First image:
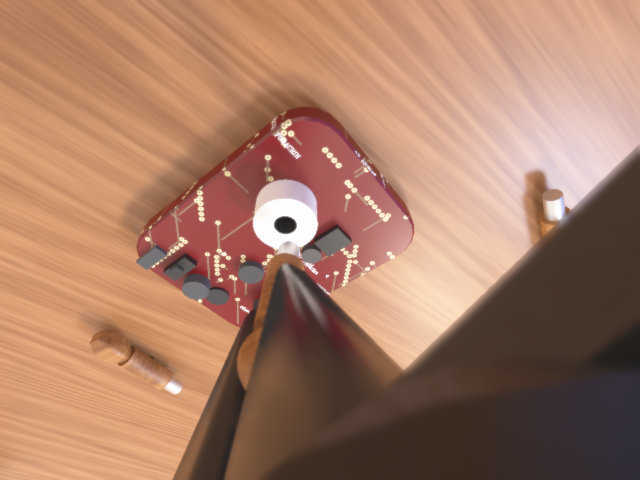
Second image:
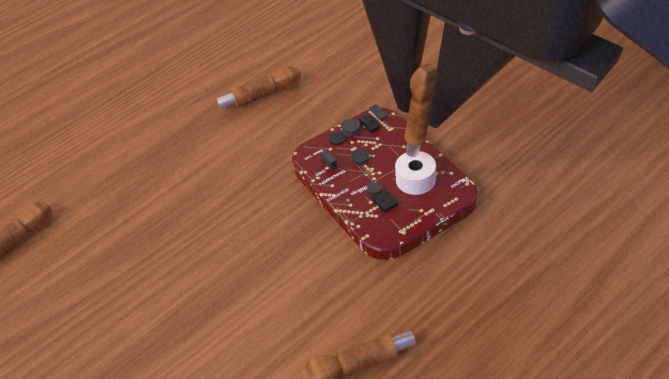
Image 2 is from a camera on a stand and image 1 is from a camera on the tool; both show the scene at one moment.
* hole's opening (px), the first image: (285, 225)
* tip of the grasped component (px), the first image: (289, 249)
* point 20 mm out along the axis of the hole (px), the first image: (282, 284)
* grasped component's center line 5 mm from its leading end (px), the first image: (287, 262)
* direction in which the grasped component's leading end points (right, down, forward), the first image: [0.03, -0.52, 0.85]
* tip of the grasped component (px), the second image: (412, 152)
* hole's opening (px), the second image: (415, 165)
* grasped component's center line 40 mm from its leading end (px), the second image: (427, 67)
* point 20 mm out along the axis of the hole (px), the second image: (414, 128)
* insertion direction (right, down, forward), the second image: [0.08, 0.66, 0.74]
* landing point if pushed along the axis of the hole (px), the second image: (412, 167)
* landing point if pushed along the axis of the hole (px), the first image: (290, 228)
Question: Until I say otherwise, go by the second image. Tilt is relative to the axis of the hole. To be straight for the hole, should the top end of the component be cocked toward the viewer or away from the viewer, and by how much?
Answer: Toward the viewer, 3°
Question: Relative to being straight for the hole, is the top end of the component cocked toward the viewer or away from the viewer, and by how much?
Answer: Away from the viewer, 3°
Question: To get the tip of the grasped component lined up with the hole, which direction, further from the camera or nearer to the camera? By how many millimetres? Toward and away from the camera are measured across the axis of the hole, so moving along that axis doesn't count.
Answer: further, 1.0 mm
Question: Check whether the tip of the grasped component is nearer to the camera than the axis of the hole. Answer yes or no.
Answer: yes
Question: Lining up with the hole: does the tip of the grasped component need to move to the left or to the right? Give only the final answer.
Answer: right
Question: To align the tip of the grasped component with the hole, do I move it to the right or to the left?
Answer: right
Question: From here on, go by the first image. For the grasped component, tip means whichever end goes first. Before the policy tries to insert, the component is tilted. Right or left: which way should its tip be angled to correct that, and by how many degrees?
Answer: Left, 4 degrees
